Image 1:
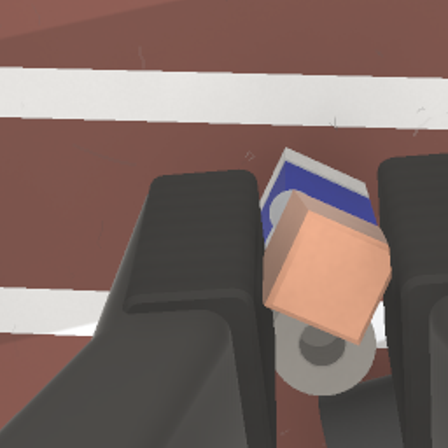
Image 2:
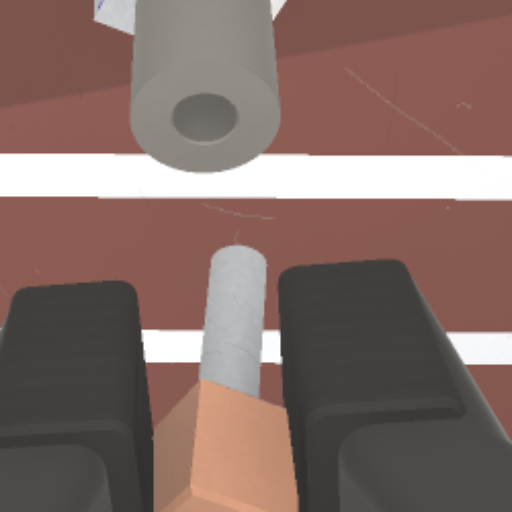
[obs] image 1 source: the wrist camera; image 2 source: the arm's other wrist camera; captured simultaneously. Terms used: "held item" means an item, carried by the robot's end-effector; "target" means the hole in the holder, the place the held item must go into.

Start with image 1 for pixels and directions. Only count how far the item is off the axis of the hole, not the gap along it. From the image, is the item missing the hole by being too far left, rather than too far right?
Yes
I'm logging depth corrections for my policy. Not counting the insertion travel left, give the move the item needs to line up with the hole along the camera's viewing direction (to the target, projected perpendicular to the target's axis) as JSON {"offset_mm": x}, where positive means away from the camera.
{"offset_mm": 17.4}
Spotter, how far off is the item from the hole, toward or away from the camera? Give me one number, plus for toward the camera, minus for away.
+17.4 mm
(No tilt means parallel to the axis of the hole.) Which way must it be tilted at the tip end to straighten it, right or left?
right
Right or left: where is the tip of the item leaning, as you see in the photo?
left
